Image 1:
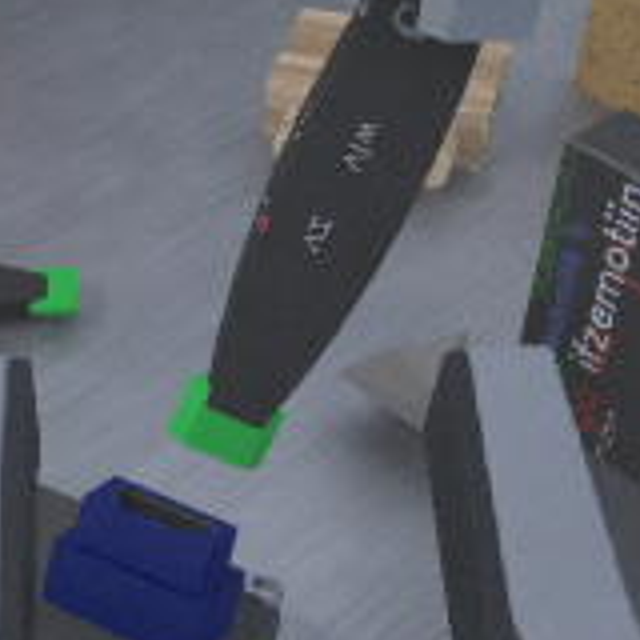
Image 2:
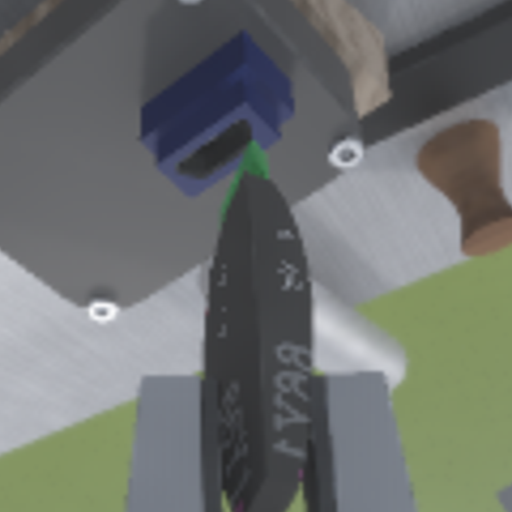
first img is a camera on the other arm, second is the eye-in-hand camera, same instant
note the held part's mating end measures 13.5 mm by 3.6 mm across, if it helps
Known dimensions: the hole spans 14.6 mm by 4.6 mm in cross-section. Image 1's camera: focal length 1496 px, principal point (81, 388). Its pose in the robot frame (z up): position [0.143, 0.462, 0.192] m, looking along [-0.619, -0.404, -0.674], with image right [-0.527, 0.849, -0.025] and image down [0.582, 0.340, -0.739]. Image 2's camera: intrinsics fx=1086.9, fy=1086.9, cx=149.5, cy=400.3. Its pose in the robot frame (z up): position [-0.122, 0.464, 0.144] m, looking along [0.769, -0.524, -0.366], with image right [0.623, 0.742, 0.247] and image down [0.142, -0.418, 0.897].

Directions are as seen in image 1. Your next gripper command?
Tilt the held part's back end 12° left and 8° towards the camera, pivoting on its leading end. Turn it 28° clockwise, as seen from its back end. Move the held part 5 mm left and 2 mm away from the camera. Then push it straight in.
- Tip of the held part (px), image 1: (213, 453)
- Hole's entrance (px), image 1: (160, 511)
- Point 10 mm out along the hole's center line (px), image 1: (175, 446)
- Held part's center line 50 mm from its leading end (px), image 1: (382, 103)
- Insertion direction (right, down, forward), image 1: [-0.18, 0.91, 0.38]
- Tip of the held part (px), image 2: (245, 177)
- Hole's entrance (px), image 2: (217, 153)
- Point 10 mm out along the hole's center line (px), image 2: (218, 191)
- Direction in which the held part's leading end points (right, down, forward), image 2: [0.04, -0.59, 0.80]
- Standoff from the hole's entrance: 11 mm
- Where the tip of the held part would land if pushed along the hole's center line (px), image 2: (242, 135)
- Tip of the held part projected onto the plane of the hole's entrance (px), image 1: (195, 526)

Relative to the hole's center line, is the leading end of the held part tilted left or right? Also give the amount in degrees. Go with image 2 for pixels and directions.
0°

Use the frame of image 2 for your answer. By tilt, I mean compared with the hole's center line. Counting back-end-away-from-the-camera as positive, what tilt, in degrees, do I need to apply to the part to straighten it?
14 degrees
